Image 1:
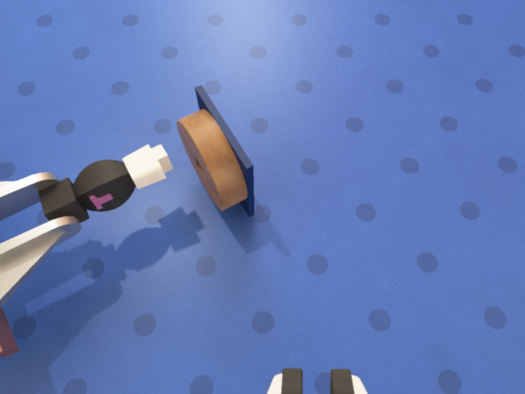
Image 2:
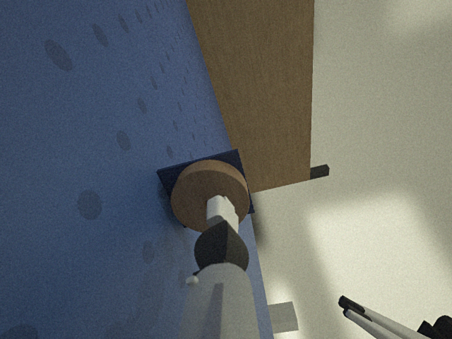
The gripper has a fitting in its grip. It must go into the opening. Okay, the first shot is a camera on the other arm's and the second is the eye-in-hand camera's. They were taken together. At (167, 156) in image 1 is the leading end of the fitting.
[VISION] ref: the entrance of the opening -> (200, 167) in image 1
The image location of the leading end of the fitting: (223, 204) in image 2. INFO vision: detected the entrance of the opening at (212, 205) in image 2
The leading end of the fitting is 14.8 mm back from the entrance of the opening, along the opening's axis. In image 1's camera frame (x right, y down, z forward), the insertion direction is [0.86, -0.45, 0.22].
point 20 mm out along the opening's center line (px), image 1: (169, 182)
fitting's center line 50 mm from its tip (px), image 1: (84, 195)
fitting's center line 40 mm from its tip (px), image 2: (221, 254)
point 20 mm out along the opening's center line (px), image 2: (210, 224)
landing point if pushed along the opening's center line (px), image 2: (223, 192)
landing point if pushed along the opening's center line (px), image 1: (190, 145)
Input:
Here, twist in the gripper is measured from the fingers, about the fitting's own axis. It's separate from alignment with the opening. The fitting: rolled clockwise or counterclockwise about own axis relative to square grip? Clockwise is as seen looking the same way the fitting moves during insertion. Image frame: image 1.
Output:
counterclockwise
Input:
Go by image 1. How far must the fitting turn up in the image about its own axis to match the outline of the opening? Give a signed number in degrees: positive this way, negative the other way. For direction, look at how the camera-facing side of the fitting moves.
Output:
-17
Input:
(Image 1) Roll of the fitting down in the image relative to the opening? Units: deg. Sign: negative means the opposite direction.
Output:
-17
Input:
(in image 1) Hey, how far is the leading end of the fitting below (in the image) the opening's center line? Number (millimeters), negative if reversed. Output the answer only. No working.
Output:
-14.0
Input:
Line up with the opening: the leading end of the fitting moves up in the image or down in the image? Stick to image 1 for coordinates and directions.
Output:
down
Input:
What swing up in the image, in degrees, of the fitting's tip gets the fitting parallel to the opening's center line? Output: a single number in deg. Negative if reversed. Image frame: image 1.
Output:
0
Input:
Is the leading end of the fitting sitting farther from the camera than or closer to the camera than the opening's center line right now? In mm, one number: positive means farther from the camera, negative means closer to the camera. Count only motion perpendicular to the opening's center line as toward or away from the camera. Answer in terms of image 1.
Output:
-5.2
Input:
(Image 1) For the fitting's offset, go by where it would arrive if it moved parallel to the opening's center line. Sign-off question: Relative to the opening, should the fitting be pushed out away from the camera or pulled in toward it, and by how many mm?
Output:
Out away from the camera, 5.2 mm
